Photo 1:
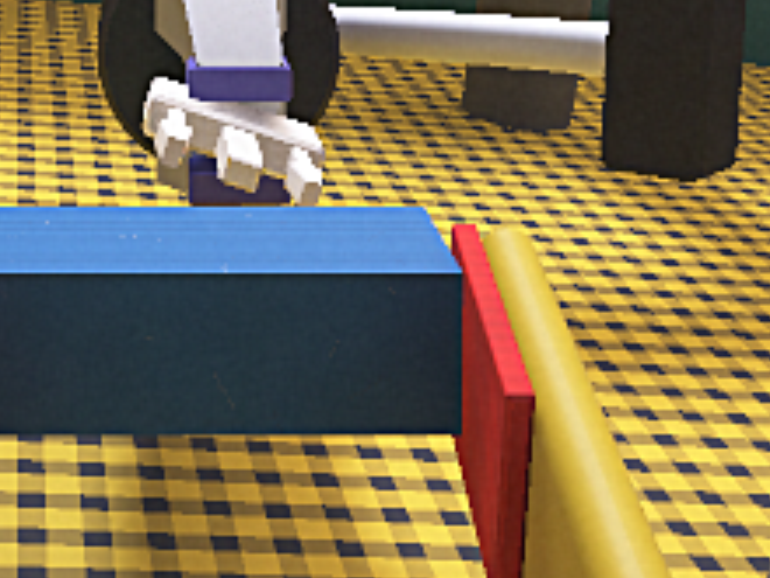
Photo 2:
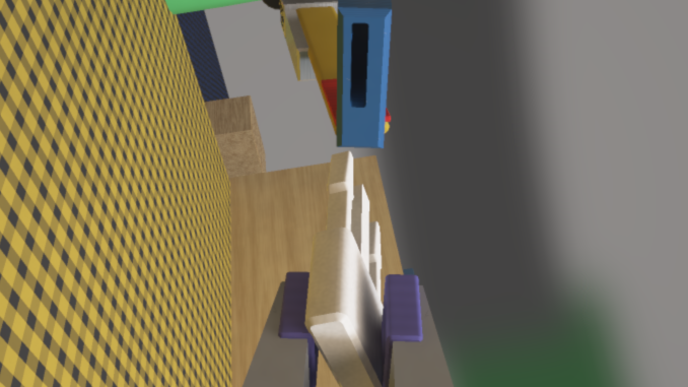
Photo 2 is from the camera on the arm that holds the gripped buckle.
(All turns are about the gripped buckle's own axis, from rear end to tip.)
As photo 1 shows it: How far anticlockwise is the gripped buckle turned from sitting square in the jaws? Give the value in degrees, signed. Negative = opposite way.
-18
